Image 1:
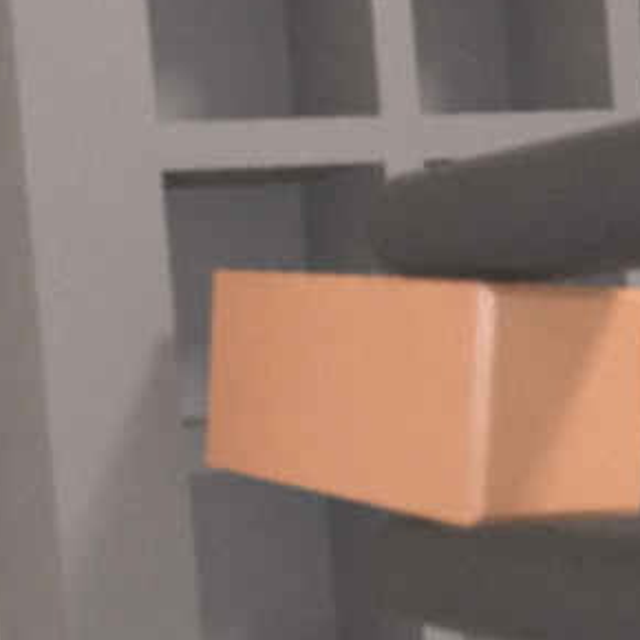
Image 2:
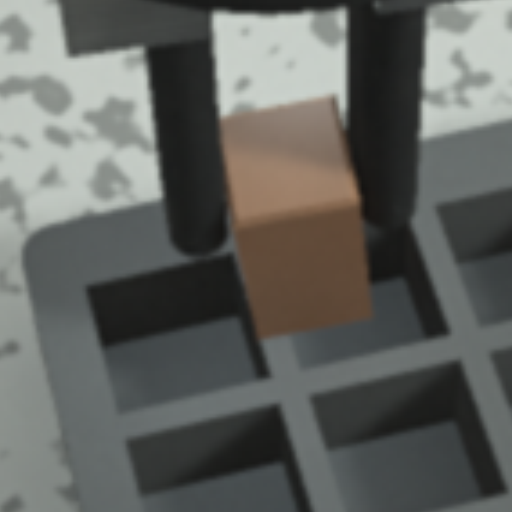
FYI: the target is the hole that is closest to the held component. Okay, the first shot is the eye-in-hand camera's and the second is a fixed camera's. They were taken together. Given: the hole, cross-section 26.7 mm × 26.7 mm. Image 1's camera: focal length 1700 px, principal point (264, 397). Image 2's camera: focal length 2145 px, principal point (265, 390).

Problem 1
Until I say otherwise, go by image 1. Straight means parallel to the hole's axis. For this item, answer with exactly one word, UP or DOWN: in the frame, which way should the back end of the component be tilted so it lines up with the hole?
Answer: UP
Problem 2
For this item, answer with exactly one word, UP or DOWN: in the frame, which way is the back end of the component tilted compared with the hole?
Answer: DOWN
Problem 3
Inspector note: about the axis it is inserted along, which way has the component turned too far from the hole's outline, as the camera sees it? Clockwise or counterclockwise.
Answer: clockwise
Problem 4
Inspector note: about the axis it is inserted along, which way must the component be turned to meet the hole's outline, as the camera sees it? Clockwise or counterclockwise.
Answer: counterclockwise
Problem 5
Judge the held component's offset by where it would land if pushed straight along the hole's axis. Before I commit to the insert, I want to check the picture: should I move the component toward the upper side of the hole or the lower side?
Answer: Move it toward the upper side in the picture.
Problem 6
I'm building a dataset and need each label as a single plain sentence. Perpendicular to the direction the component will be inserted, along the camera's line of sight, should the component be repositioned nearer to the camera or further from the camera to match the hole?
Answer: It should be repositioned further from the camera.
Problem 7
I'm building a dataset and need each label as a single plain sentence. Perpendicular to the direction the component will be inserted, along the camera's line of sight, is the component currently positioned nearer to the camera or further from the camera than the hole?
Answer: It is positioned nearer to the camera.
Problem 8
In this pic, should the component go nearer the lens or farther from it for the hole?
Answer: Farther
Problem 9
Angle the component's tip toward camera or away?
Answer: away
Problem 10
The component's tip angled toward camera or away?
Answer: toward
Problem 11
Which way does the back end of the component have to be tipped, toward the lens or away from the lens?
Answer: Toward the lens
